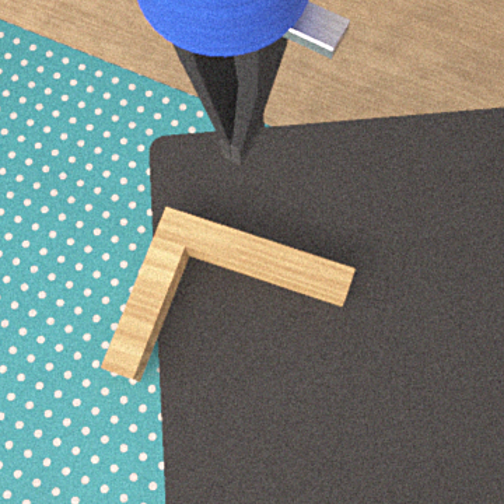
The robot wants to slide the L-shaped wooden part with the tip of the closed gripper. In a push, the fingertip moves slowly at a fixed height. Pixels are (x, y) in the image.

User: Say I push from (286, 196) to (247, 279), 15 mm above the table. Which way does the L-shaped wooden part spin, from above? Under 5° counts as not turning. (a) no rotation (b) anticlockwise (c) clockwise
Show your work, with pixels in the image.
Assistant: In the image, it goes mostly down.
The center of mass is at (211, 278).
The push's line passes right of the center of mass.
Pushing down, right of the center of mass, turns it clockwise.
Answer: c
